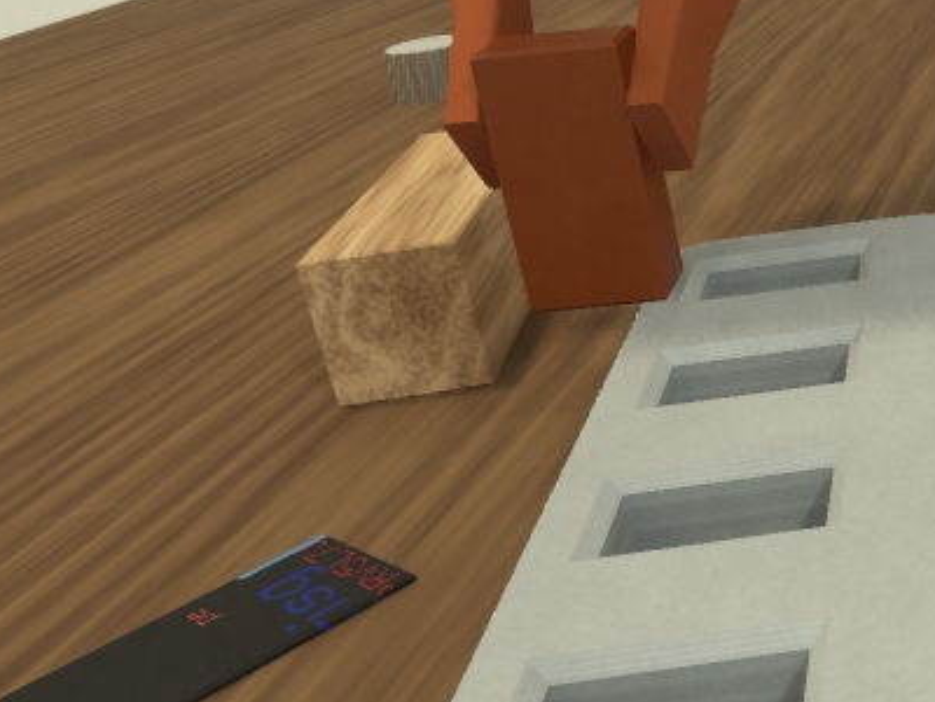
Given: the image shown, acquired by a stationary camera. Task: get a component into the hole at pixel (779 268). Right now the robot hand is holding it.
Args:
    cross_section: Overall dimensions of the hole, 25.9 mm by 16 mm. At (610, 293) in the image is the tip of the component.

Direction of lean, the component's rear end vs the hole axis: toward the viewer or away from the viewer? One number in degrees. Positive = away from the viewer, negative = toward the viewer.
-1

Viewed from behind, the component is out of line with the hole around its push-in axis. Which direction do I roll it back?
Counterclockwise

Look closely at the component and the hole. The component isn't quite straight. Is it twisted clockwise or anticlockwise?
clockwise

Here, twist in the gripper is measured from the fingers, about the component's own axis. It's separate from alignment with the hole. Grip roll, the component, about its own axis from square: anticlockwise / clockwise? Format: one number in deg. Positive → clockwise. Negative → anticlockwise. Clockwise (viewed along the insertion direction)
-2
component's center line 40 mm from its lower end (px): (556, 53)
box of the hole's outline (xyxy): [692, 242, 859, 297]
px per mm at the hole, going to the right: 6.2

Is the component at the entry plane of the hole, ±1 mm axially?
yes
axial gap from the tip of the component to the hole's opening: 0.0004 m
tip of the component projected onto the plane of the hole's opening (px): (610, 295)
